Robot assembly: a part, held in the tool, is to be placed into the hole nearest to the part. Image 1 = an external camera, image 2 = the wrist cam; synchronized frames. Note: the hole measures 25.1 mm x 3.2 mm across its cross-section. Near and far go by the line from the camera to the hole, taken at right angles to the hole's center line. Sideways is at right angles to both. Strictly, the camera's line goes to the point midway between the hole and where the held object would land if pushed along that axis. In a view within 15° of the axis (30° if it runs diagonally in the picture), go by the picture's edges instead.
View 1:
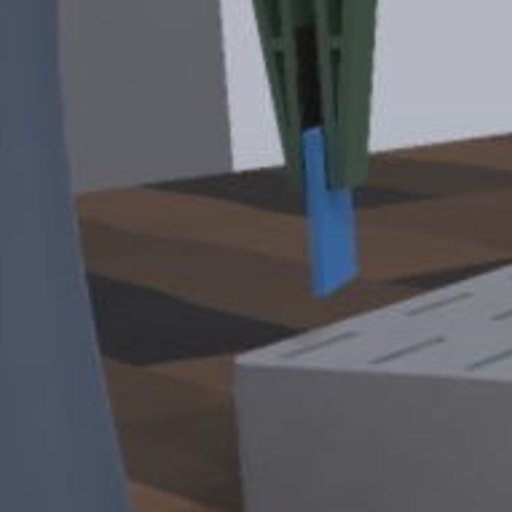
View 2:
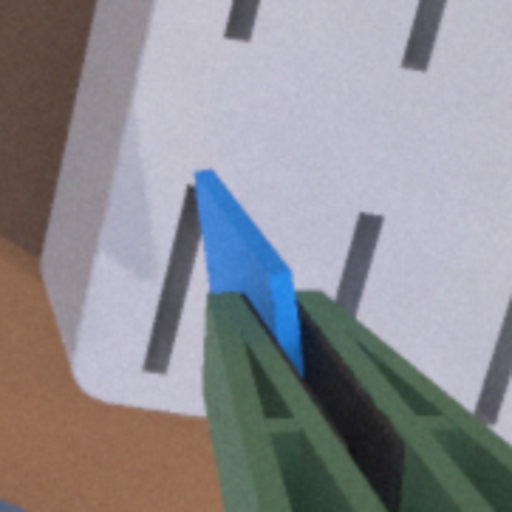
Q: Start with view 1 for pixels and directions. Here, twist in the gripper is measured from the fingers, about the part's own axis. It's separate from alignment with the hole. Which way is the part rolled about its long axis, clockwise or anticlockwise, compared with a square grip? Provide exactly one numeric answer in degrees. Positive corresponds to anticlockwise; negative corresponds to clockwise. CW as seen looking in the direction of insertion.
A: 10

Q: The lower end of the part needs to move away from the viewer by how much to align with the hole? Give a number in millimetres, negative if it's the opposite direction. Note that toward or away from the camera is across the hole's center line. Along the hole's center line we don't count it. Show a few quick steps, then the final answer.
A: View 1: leading end at (336,285), hole at (318,345)
View 2: leading end at (215,267), hole at (176,281)
Let g be the gap along the axis, d the offset away from view 1's camera, and s the offset to the right in view 1
s ≈ 4.4 mm
In view 1 it looks 11.5 mm out along the axis: 0.98 g + 0.19 d = 11.5
In view 2 it looks 0.6 mm out along the axis: 0.43 g - 0.9 d + 0.05 s = 0.6
Solving: g = 10.8 mm, d = 4.7 mm
Answer: -4.7

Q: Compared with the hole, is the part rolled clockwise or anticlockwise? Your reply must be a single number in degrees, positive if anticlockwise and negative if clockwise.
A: 21

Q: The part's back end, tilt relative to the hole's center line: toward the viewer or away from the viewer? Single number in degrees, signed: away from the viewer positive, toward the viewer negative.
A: 0
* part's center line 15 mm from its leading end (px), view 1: (330,210)
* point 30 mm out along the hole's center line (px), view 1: (307,194)
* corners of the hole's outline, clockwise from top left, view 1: (273,358), (348,332), (361,333), (286,358)
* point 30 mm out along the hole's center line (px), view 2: (237,391)
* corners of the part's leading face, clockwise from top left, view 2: (193,171), (211,167), (236,360), (219,363)
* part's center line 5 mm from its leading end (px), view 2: (225,283)
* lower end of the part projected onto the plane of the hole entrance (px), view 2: (194,234)
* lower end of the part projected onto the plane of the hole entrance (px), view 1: (340,339)
